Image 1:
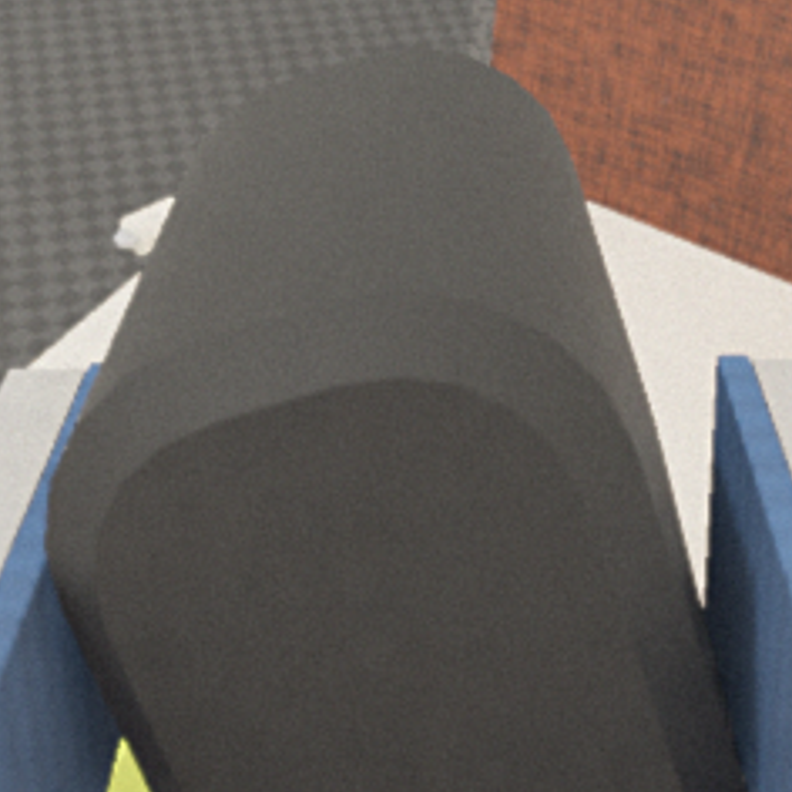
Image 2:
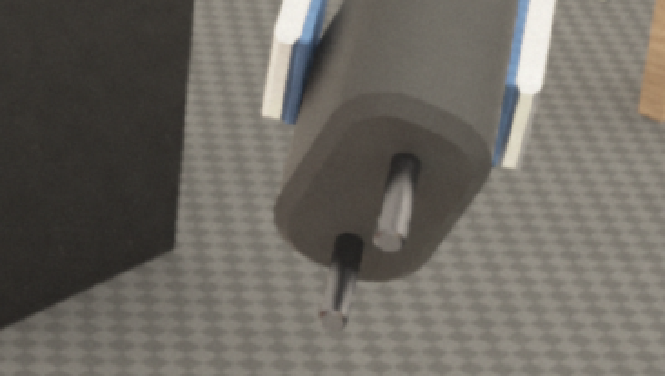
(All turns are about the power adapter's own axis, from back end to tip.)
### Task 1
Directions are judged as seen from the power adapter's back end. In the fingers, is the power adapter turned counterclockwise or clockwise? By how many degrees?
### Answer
counterclockwise, 17.3°
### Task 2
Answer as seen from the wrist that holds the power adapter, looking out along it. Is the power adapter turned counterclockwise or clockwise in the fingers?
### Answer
counterclockwise
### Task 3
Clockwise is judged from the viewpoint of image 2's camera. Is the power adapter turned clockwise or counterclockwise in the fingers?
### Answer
clockwise
